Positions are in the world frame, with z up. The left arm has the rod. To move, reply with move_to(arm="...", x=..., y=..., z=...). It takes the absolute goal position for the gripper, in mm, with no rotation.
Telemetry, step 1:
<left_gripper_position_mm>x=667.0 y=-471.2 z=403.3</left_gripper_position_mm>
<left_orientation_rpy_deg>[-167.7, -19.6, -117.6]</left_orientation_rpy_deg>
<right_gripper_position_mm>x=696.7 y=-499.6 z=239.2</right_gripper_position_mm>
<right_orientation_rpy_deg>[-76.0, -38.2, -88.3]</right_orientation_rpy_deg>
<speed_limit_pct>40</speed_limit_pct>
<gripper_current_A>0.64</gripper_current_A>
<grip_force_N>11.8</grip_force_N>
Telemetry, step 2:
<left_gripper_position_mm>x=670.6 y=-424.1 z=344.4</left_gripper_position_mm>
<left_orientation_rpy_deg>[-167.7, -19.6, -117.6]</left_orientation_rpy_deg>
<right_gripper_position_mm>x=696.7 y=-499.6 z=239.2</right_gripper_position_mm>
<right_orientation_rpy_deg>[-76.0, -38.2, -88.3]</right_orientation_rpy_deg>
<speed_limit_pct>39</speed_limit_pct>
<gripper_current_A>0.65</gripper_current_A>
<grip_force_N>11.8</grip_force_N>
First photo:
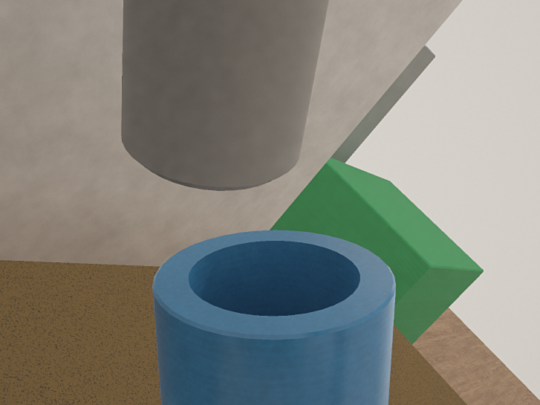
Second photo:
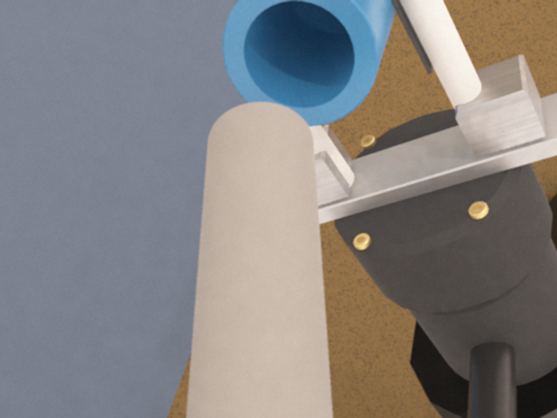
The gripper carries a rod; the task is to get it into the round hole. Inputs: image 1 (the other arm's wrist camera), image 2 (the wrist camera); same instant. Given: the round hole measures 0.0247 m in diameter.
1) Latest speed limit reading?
39%
